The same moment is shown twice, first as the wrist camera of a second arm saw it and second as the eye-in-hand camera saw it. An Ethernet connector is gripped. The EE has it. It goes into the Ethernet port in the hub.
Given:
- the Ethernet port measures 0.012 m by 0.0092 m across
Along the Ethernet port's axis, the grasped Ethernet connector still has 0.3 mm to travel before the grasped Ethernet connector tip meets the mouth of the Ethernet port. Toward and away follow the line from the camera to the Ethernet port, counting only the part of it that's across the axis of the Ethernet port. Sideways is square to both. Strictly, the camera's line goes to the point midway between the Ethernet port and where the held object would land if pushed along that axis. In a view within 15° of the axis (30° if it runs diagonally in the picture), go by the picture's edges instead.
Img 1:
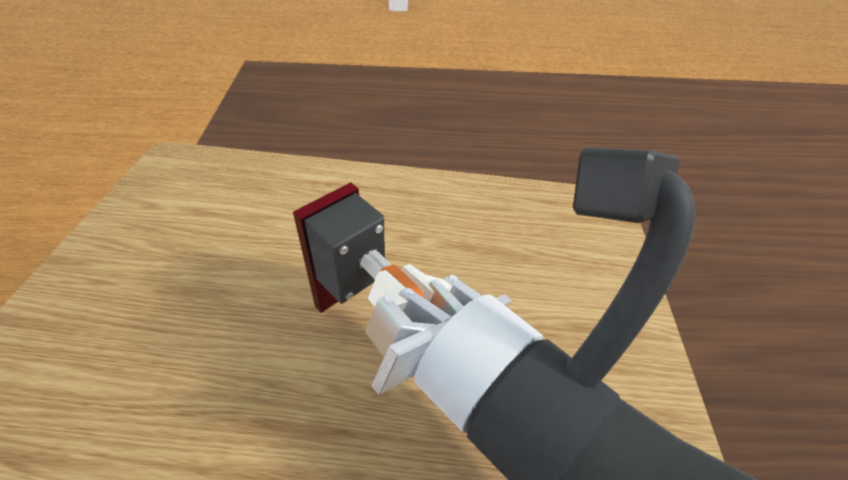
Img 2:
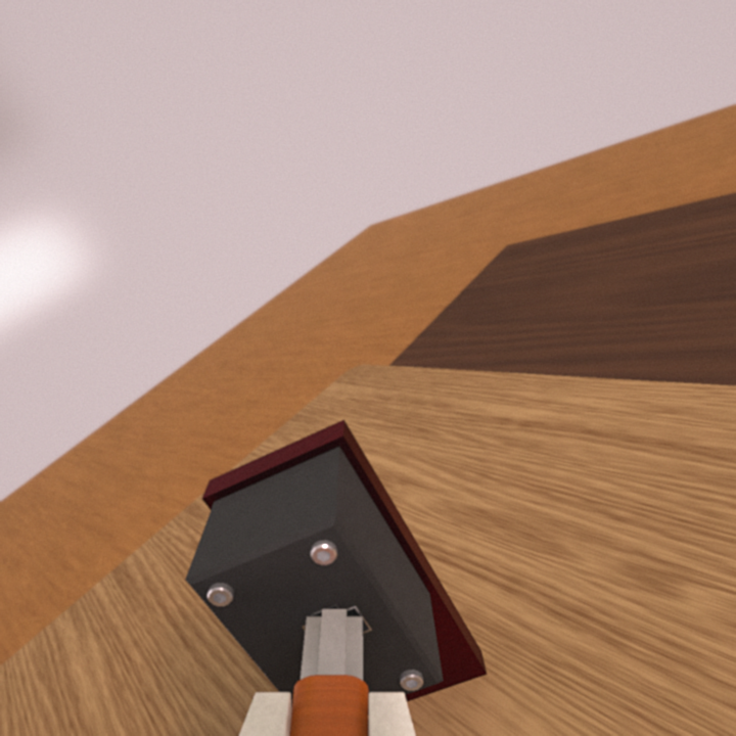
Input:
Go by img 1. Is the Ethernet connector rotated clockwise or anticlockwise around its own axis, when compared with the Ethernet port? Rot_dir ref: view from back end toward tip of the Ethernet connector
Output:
clockwise
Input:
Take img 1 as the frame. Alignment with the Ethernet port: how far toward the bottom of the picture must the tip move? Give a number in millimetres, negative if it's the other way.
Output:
0.4
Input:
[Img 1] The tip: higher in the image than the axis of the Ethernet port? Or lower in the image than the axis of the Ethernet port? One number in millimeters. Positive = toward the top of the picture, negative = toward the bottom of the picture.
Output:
0.4
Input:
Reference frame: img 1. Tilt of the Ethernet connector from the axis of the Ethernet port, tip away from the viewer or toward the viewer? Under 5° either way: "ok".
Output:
ok
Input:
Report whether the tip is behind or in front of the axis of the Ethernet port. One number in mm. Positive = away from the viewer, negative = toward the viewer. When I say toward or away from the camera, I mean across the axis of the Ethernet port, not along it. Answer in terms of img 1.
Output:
-0.9
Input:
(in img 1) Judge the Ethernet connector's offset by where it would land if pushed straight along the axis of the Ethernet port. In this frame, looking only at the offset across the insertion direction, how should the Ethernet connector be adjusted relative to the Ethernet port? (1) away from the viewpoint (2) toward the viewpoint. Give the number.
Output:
1
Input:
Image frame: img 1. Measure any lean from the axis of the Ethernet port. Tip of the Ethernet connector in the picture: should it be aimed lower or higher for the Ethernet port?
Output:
lower
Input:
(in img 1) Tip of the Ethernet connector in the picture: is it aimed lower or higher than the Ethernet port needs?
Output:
higher
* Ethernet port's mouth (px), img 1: (368, 258)
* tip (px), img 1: (369, 257)
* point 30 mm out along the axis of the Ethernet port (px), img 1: (403, 289)
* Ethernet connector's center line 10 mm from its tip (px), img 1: (379, 268)
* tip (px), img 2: (335, 626)
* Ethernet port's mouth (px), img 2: (337, 628)
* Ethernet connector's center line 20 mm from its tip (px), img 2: (330, 724)
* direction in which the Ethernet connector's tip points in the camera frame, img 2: [0.00, -0.45, 0.89]
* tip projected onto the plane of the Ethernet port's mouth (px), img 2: (335, 625)
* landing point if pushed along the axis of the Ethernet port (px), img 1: (368, 257)
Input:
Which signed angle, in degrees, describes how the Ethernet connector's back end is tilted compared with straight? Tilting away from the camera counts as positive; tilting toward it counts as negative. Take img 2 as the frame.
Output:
+3.0°
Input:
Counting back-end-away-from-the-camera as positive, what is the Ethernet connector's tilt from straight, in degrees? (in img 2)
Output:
3.0 degrees
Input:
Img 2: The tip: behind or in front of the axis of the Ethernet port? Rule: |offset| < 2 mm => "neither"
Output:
neither
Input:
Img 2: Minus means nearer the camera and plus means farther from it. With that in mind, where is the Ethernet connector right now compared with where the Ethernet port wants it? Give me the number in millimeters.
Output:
-0.8 mm
